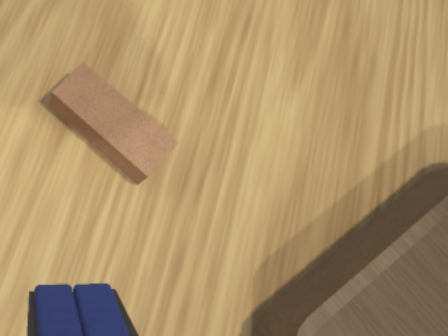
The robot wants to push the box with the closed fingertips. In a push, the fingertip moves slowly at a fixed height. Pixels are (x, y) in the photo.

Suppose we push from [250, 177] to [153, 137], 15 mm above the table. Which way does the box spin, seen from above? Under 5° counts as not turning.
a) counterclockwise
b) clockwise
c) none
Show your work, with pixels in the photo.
In the photo, it goes mostly left.
The center of mass is at [110, 123].
The push's line passes through the center of mass.
Pushing left, through the center of mass, slides it with almost no turn.
Answer: c
